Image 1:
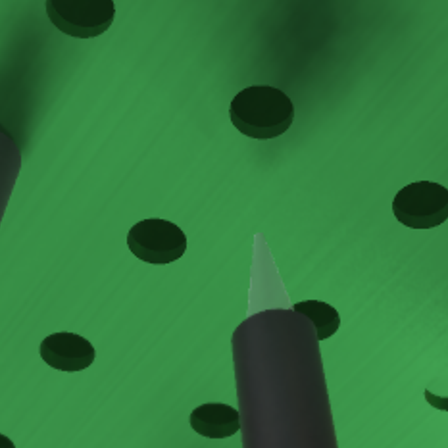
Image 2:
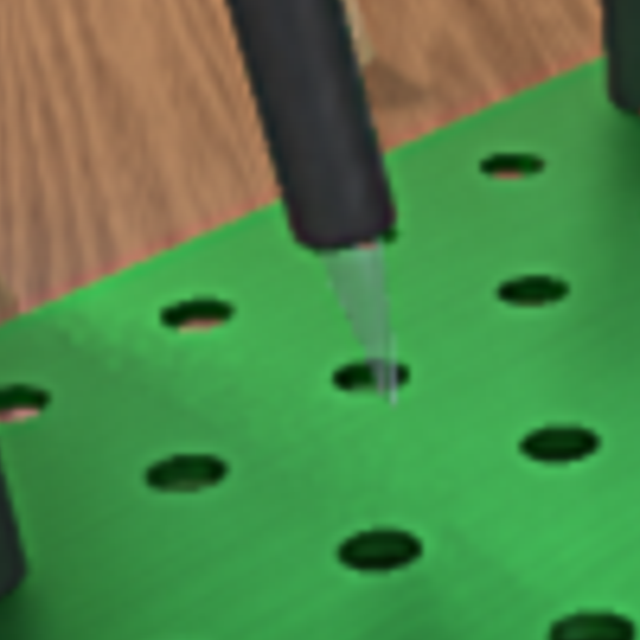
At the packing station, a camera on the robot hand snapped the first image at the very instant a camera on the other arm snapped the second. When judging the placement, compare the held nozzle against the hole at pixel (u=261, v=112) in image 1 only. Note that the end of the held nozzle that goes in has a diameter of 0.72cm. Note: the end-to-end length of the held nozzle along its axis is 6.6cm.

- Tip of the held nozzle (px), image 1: [259, 236]
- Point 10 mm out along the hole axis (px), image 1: [258, 154]
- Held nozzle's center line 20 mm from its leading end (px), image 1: [275, 346]
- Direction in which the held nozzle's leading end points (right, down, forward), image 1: [-0.14, -0.62, 0.77]
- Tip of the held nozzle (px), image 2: [392, 402]
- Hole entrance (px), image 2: [379, 550]
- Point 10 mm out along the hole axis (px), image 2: [366, 462]
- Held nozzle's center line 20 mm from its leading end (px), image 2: [341, 214]
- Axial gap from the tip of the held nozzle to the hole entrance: 9.2 mm
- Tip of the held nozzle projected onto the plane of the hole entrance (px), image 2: [403, 481]
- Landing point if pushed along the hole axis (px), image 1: [261, 196]
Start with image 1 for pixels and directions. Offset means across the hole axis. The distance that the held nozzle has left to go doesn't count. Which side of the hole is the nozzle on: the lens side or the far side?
the far side
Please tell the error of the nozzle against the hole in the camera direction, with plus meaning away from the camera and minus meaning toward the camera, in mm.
+14.8 mm
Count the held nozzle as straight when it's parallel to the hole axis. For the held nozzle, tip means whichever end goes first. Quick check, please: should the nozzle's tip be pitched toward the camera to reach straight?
No
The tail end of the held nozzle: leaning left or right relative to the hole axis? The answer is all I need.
Right
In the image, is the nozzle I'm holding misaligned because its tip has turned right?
No
